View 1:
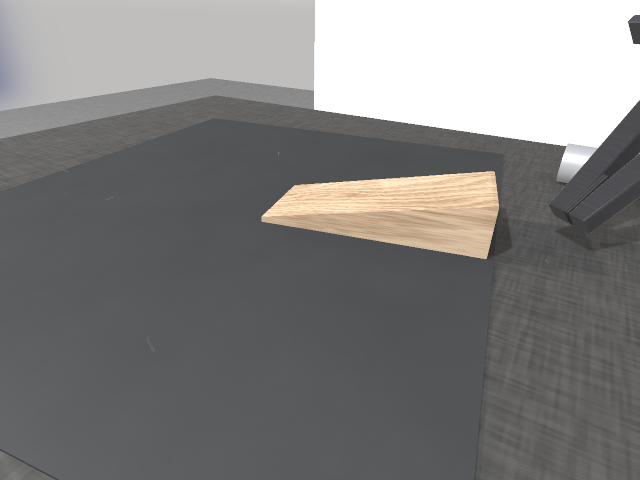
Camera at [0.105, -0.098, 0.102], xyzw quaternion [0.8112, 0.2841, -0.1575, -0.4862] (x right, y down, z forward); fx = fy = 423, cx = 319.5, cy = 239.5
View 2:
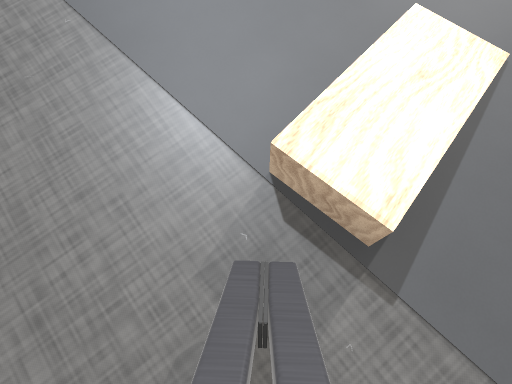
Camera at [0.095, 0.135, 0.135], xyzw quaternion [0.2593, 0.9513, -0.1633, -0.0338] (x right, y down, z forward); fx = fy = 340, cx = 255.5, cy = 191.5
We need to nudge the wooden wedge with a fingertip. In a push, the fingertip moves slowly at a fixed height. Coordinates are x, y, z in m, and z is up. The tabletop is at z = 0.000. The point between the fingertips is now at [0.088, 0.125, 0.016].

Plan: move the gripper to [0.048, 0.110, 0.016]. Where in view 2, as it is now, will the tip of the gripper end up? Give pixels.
[336, 182]

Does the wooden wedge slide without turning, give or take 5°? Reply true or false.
true

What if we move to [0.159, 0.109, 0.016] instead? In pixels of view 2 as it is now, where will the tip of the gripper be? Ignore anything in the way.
[51, 342]

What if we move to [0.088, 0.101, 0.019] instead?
[229, 213]

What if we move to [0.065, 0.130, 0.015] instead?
[329, 251]
